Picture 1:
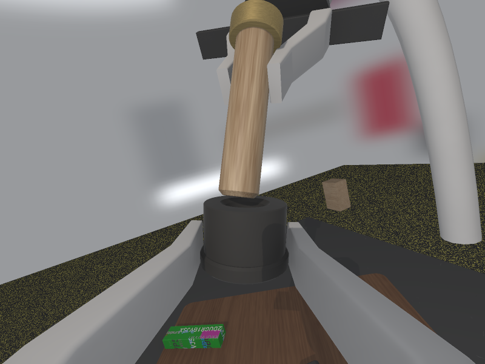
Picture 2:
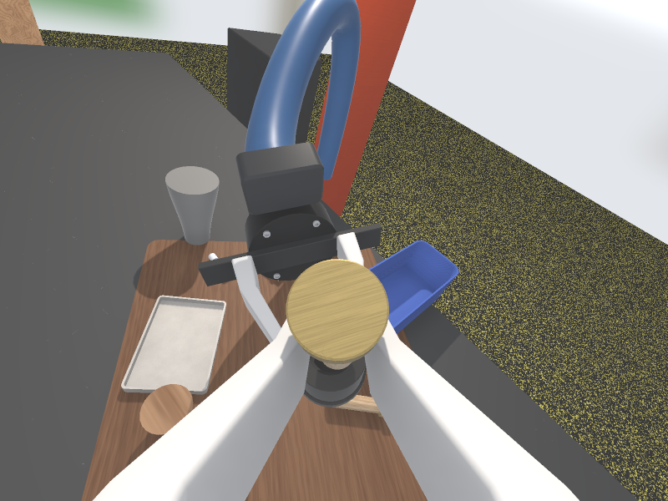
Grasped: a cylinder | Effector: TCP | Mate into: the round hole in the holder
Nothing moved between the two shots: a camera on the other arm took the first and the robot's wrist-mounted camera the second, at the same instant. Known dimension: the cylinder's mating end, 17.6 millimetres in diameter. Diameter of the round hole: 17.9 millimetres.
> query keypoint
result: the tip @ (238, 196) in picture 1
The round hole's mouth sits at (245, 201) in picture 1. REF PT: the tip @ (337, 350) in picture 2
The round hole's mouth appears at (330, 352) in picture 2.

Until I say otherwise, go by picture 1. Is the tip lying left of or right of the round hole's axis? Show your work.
Tip at (238, 196), round hole at (245, 201)
Gap along the axis ≈ 2.1 mm
Pushed straight in, it lands at (238, 201)
Its miss has a component of 7.0 px left
Scale that way ≈ 2.32 px/mm
Offset = 7.0 / 2.32 = 3.0 mm
=> Left
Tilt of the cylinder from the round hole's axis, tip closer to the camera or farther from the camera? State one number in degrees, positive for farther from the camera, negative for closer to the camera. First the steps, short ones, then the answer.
If it were straight, the cylinder would be seen about 79° from end-on
It's seen about 91° from end-on
Its back end leans 91 - 79 = 12° farther from the camera, so its tip points closer to the camera
=> -12
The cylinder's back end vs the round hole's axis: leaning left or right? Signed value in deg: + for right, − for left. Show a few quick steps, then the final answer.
Tip at (238, 196)
50 mm back along its center line: (250, 86)
If it were straight, that would be at (239, 75)
The difference has a component of 10.9 px right
At about 2.33 px/mm, that's 10.9 / 2.33 = 4.7 mm
Its back end leans asin(4.7 / 50) = 5° that way, so its tip points left
=> 5
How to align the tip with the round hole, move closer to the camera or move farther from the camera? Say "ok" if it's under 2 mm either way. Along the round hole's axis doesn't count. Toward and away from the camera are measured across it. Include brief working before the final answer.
Picture 1: tip at (238, 196), round hole at (245, 201)
Picture 2: tip at (337, 350), round hole at (330, 352)
Let g be the gap along the axis, d the offset away from picture 1's camera, and s the offset to the right in picture 1
s ≈ -3.0 mm
In picture 1 it looks 2.2 mm out along the axis: 0.98 g + 0.21 d = 2.2
In picture 2 it looks 1.0 mm out along the axis: 0.33 g - 0.89 d - 0.31 s = 1.0
Solving: g = 2.1 mm, d = 0.7 mm
=> ok
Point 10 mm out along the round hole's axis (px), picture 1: (245, 178)
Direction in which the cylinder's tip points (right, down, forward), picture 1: [-0.11, 0.99, -0.09]
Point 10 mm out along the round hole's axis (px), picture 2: (330, 344)
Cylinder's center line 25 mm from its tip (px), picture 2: (337, 342)
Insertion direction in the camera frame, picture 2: [-0.02, 0.62, 0.79]
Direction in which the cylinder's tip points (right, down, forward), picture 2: [0.01, 0.43, 0.90]
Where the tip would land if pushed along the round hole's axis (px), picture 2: (337, 351)
